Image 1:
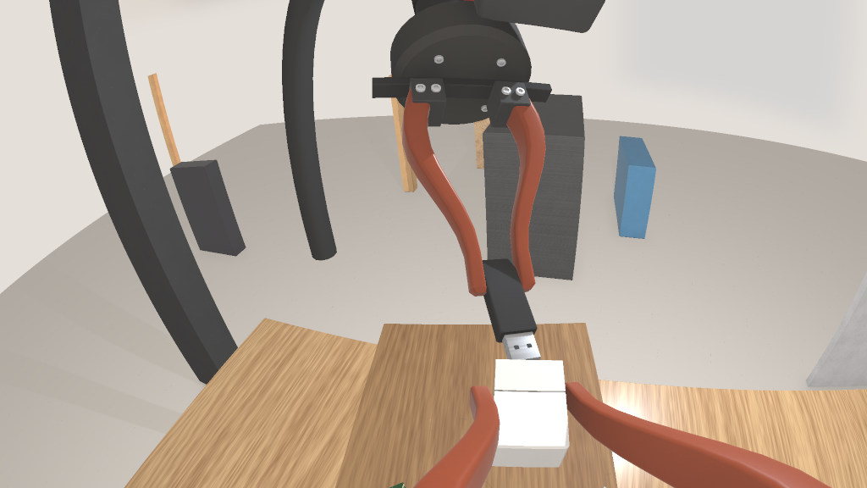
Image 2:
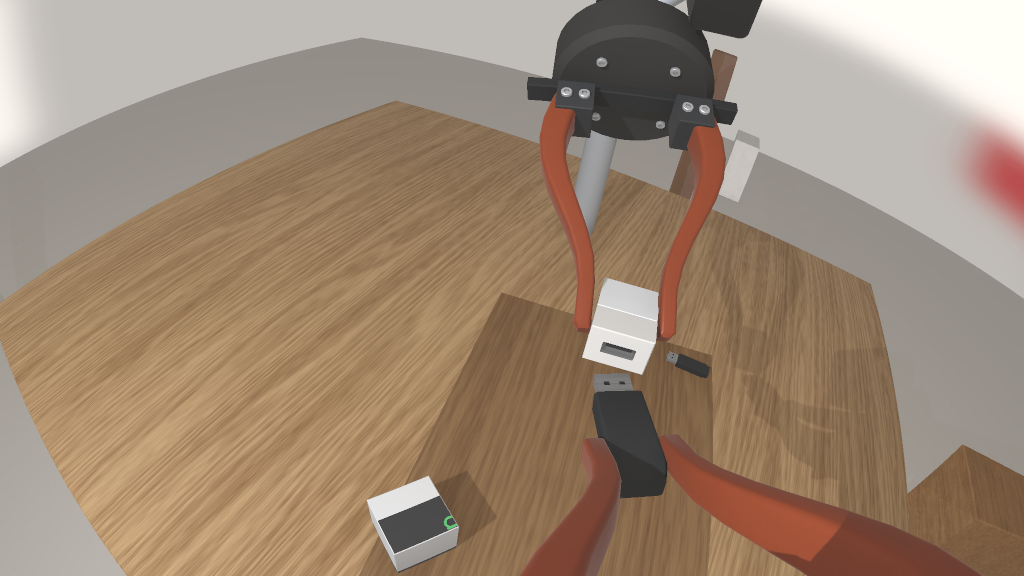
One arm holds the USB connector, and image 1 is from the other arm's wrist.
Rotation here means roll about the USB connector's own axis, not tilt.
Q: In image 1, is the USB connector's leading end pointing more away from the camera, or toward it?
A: toward
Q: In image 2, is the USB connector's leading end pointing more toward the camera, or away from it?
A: away
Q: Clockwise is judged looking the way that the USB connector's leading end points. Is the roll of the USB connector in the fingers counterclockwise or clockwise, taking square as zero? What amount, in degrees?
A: 0 degrees
